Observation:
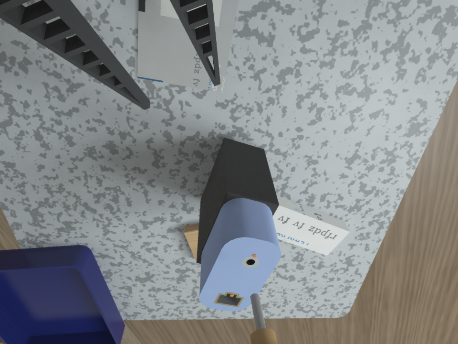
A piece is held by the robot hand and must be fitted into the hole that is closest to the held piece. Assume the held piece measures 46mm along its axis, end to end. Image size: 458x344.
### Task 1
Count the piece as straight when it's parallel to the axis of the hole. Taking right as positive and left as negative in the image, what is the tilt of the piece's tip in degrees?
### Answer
-4.1°

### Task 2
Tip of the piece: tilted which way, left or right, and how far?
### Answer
4.1° to the left
